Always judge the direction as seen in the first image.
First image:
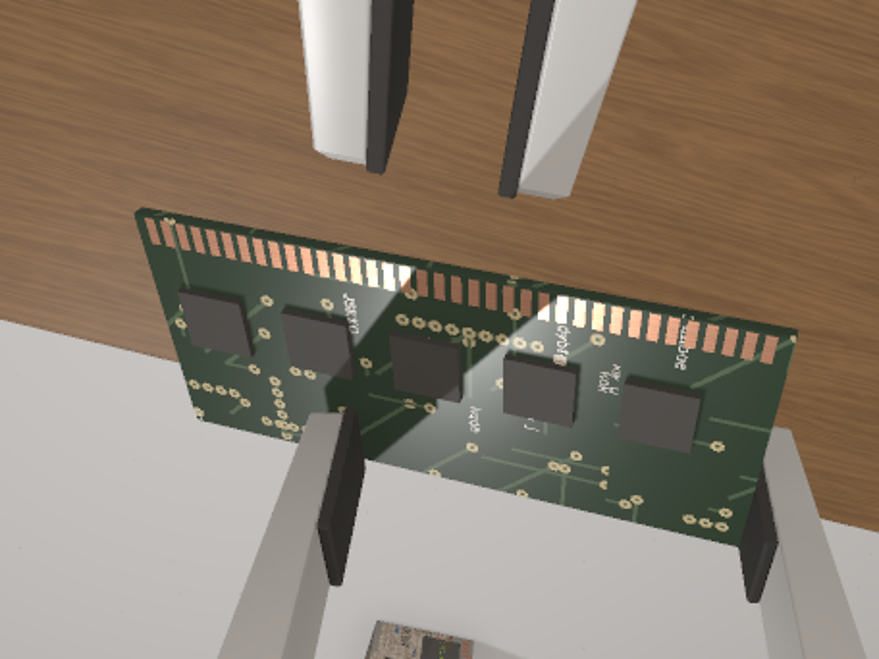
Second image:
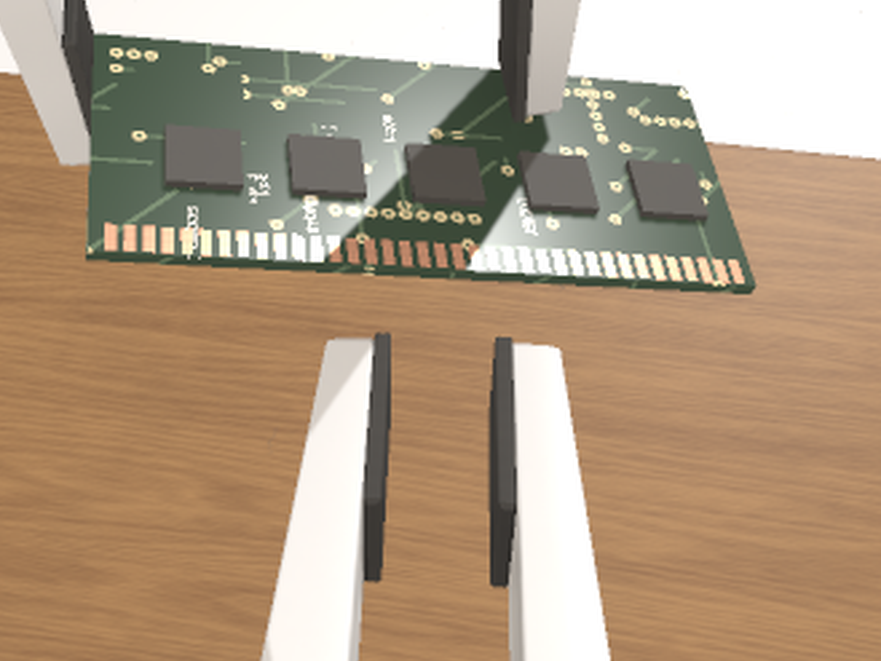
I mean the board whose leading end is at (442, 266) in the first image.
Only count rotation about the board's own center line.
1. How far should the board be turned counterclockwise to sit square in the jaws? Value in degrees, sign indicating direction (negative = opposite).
14
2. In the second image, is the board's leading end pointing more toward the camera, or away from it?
toward
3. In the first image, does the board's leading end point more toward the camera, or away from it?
toward
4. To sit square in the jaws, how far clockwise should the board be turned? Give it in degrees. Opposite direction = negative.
-14
